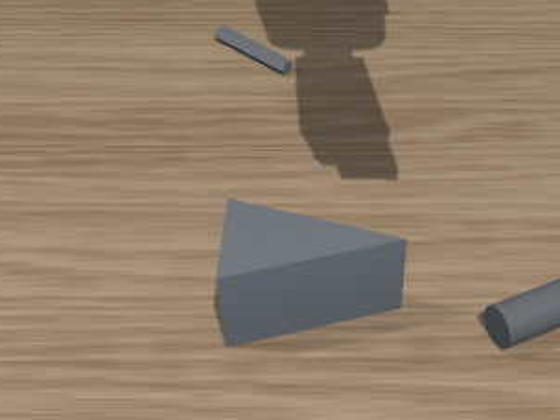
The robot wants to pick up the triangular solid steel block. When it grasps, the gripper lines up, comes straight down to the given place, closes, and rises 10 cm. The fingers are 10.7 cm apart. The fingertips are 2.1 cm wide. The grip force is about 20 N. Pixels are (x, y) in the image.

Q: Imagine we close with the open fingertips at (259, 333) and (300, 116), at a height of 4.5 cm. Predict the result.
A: The fingers miss it, and close on air.
